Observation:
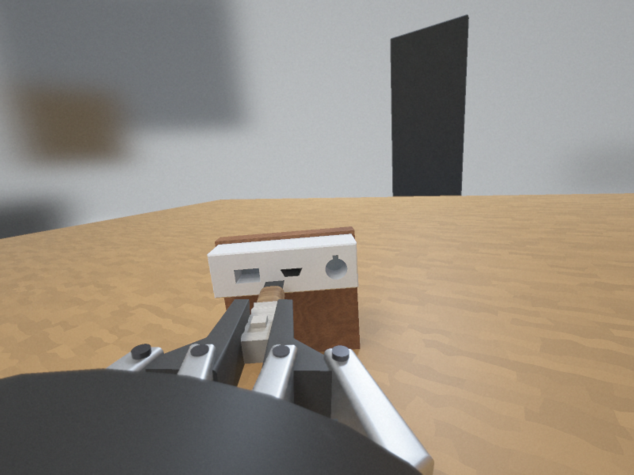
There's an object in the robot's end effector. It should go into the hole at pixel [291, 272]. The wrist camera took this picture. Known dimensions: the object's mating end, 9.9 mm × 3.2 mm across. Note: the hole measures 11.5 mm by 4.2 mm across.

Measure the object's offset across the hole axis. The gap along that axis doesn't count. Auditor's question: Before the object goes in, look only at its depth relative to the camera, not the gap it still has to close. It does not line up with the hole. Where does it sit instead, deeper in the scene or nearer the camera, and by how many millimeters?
Deeper in the scene, 6.8 mm
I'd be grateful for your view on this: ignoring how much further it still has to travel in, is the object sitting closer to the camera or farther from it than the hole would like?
farther
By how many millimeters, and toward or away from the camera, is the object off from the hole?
6.8 mm away from the camera.
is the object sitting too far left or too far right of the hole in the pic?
too far left
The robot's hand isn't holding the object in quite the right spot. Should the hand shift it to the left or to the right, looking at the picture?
It should shift it to the right.
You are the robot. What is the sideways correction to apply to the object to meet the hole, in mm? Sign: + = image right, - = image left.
+6.9 mm
